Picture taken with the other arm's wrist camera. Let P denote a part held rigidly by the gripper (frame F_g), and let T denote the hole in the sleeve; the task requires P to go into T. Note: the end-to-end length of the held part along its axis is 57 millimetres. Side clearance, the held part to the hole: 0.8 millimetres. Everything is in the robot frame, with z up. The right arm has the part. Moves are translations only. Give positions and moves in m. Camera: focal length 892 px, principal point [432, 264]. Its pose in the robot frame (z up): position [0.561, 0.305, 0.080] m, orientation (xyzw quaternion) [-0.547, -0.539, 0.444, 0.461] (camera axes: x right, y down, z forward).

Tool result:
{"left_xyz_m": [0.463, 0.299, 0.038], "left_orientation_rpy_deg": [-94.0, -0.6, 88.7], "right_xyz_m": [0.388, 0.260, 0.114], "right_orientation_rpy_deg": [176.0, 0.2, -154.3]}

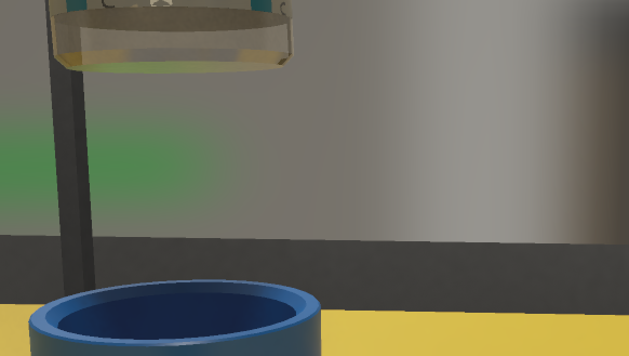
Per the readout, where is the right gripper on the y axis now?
0.260
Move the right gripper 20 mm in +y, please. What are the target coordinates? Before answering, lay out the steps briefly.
Now at [0.388, 0.260, 0.114]
Move by [0.000, 0.020, 0.000]
x: 0.388 + 0.000 = 0.388
y: 0.260 + 0.020 = 0.280
z: 0.114 + 0.000 = 0.114
Final answer: [0.388, 0.280, 0.114]
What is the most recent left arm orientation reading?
[-94.0, -0.6, 88.7]
